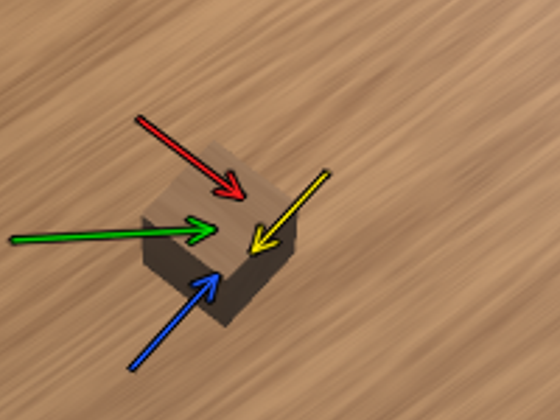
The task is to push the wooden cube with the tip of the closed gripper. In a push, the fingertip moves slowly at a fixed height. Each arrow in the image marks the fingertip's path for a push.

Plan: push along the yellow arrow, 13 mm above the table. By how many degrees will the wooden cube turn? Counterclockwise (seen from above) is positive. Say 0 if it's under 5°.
-37
